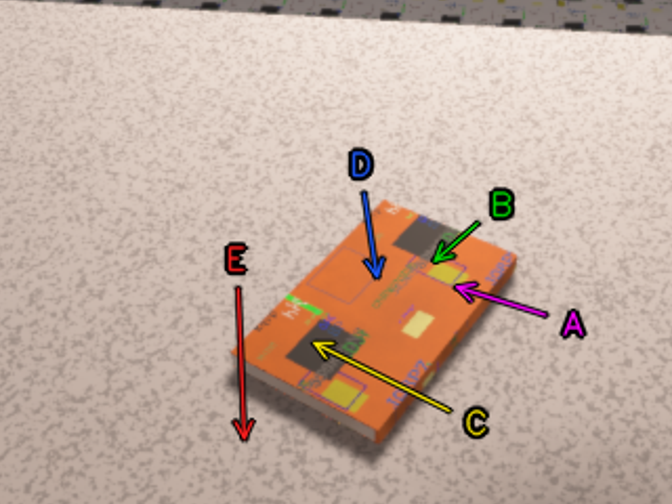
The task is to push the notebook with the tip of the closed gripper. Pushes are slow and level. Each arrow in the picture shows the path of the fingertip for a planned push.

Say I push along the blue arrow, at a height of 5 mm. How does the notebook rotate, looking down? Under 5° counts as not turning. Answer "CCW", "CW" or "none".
CW
